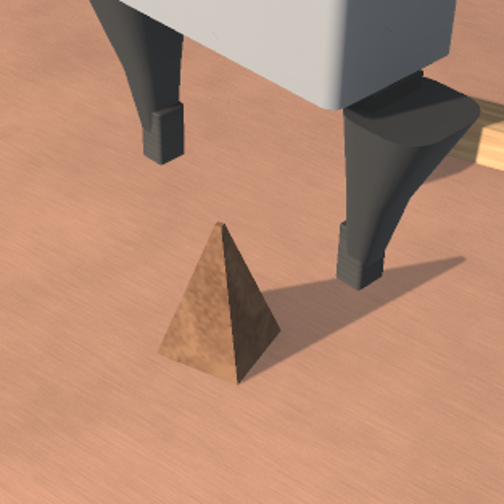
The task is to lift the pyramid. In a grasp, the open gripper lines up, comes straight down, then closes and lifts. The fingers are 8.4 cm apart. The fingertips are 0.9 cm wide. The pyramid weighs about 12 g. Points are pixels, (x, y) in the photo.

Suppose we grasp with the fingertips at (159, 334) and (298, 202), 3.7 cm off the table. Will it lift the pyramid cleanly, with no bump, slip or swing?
Yes.
